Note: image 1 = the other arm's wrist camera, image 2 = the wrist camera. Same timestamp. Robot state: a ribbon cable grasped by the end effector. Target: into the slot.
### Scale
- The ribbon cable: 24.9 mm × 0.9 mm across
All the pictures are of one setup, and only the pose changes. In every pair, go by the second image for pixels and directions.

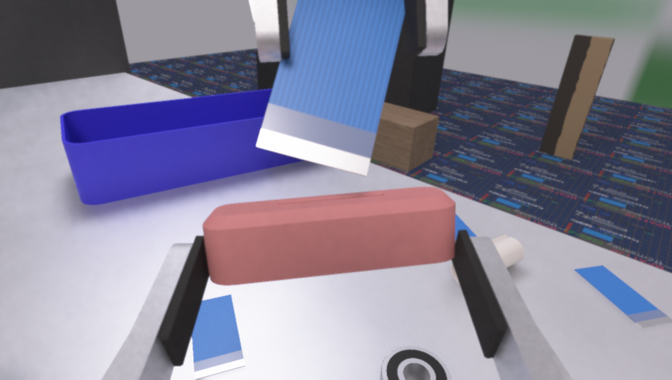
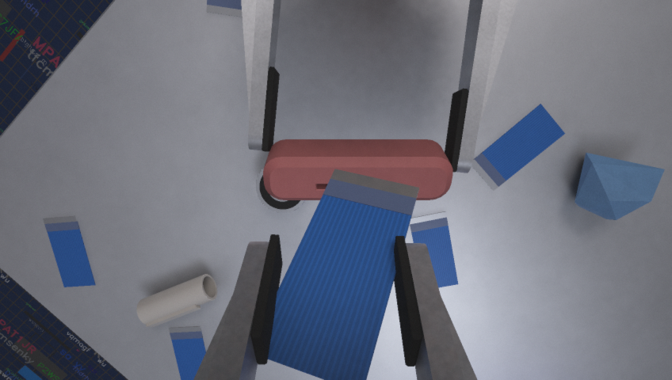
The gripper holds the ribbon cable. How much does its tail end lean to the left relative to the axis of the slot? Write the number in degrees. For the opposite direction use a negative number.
22
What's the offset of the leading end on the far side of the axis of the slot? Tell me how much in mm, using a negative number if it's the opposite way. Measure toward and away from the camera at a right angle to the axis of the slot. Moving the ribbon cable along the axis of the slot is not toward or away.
-8
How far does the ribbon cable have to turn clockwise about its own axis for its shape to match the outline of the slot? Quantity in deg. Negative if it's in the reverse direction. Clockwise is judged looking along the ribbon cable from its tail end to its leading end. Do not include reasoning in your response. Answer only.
0
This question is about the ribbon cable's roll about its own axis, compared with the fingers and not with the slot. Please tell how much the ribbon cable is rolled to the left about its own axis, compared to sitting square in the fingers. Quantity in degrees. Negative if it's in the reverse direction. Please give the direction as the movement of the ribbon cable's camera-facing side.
3
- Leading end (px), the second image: [375, 178]
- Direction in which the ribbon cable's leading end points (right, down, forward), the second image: [0.33, -0.73, 0.60]
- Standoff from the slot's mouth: 11 mm

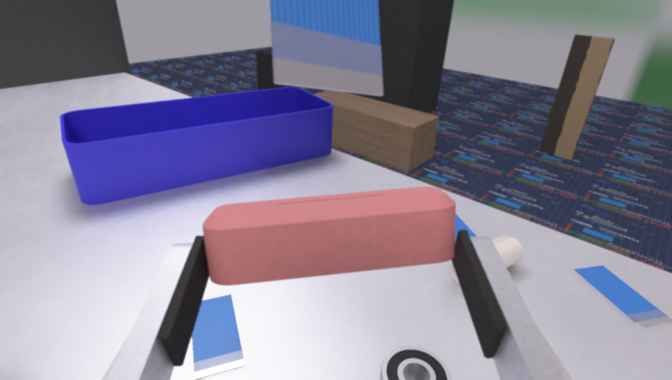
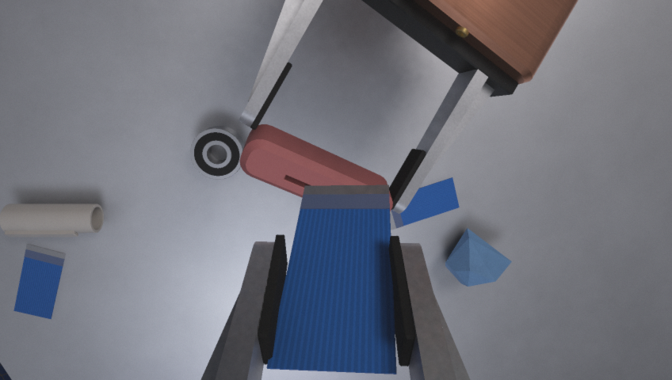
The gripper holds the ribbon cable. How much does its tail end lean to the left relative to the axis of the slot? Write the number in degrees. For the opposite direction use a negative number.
7
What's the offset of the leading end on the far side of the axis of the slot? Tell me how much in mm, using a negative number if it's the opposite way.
-17
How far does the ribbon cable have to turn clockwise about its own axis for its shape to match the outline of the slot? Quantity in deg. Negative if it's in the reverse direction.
32
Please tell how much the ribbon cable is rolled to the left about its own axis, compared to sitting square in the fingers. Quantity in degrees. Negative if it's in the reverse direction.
5
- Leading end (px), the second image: [346, 186]
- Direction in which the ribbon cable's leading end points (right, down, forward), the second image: [0.08, -0.65, 0.76]
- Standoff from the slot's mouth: 26 mm
